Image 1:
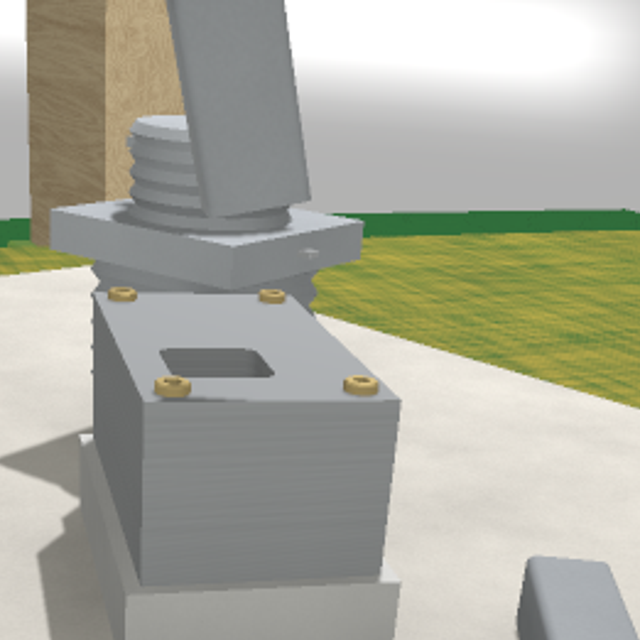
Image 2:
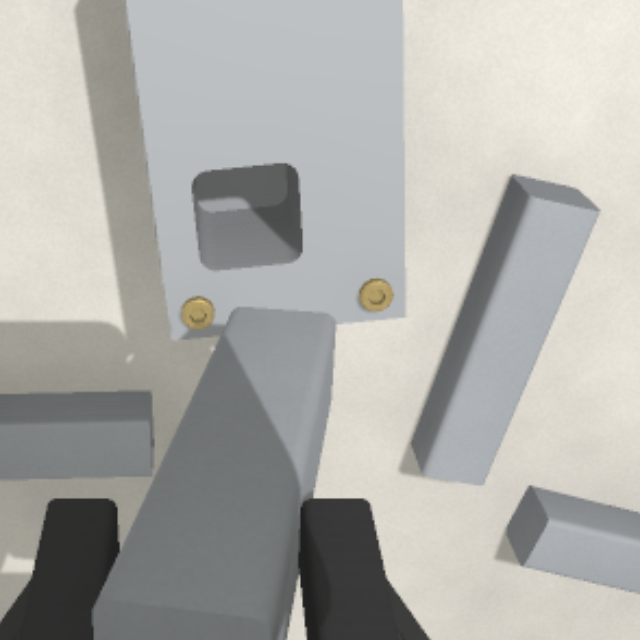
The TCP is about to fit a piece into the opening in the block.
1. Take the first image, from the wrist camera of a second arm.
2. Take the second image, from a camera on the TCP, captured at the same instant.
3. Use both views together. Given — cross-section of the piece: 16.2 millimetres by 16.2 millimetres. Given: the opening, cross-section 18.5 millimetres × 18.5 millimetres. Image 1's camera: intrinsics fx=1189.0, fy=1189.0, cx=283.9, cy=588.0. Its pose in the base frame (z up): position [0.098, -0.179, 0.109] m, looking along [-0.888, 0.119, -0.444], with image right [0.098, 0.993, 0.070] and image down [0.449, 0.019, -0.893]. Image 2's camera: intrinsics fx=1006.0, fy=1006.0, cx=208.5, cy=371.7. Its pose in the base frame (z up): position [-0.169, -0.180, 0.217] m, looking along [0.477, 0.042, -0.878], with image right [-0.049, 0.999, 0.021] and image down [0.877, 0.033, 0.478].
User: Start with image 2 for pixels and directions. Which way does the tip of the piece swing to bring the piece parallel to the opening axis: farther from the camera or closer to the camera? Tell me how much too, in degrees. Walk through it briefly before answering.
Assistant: Tip at [281, 358]
50 mm back along its center line: [223, 542]
If it were straight, that would be at [319, 568]
The difference has a component of 32.8 px closer to the camera
At about 7.12 px/mm, that's 32.8 / 7.12 = 4.6 mm
Its back end leans asin(4.6 / 50) = 5° that way, so its tip points farther from the camera
=> Closer, 5°
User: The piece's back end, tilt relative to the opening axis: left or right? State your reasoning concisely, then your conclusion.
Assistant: Tip at [281, 358]
50 mm back along its center line: [223, 542]
If it were straight, that would be at [319, 568]
The difference has a component of 89.4 px left
At about 9.01 px/mm, that's 89.4 / 9.01 = 9.9 mm
Its back end leans asin(9.9 / 50) = 11° that way, so its tip points right
=> Left
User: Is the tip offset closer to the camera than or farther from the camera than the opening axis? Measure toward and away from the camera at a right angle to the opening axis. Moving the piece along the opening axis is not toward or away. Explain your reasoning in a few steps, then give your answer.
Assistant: Image 2: tip at [281, 358], opening at [248, 218]
Image 1: tip at [255, 204], opening at [216, 362]
Let g be the gap along the axis, d the offset away from image 2's camera, and s the offset to the right in image 2
s ≈ 1.5 mm
In image 2 it looks 22.0 mm out along the axis: 0.34 g + 0.94 d - 0.01 s = 22.0
In image 1 it looks 25.1 mm out along the axis: 0.96 g - 0.26 d + 0.08 s = 25.1
Solving: g = 29.5 mm, d = 12.8 mm
=> Farther
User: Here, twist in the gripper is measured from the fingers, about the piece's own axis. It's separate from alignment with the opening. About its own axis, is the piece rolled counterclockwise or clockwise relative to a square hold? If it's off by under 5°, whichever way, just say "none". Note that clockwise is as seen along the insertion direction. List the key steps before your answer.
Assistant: Across its tip, its midline runs from [229, 354] to [333, 362]
Square in the fingers, that would run from [229, 354] to [333, 362]
So it's rolled about 0°
=> none
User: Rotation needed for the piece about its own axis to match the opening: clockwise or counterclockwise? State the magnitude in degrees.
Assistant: Counterclockwise, 6°
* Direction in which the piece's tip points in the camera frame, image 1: [0.15, 0.90, 0.42]
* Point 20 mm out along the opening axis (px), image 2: [255, 262]
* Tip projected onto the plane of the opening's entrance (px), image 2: [267, 282]
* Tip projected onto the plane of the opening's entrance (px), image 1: [244, 383]
